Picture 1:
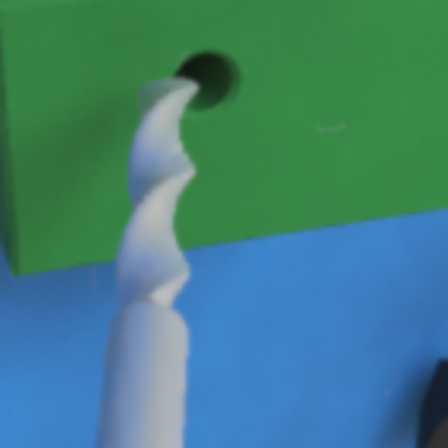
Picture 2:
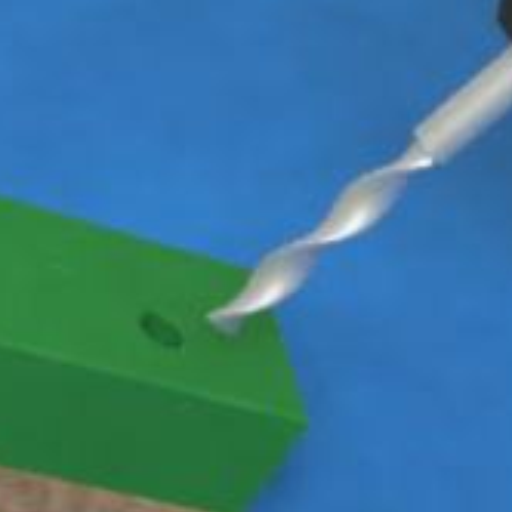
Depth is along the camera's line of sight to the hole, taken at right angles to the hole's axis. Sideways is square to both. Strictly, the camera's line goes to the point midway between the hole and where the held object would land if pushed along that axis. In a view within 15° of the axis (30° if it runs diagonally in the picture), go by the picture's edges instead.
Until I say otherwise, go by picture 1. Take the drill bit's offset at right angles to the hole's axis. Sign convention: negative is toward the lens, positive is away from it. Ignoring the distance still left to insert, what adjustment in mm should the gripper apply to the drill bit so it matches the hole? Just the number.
5
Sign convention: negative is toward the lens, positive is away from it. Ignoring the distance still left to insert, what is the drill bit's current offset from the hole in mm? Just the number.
-5
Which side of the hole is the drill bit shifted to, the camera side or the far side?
The camera side, 5 mm.
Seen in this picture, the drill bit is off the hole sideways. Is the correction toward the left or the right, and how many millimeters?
Toward the right, 4 mm
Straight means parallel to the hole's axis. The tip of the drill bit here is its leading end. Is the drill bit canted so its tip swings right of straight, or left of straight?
Right
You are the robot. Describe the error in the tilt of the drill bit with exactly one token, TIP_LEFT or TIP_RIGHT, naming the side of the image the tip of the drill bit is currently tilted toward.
TIP_RIGHT
